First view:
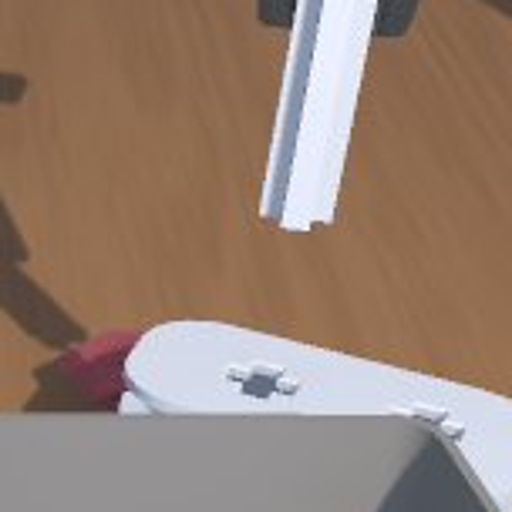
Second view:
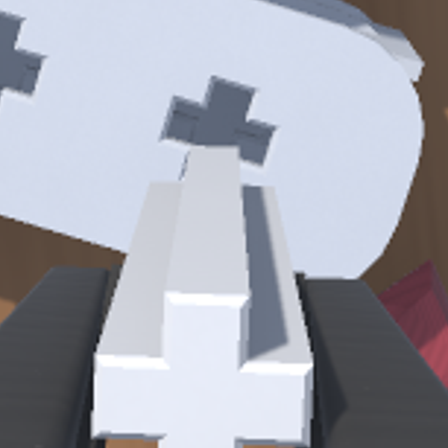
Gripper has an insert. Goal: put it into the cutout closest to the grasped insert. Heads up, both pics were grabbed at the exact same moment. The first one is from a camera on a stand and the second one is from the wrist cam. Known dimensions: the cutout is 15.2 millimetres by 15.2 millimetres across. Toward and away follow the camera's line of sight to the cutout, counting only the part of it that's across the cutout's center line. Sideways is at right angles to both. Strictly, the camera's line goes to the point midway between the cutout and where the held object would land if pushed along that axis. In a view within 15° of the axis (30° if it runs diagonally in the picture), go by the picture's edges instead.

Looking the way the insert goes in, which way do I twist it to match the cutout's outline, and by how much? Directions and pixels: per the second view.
Clockwise, 15°
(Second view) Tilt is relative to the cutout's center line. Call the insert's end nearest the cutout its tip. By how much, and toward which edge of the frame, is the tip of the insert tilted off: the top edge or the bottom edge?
5° toward the bottom edge
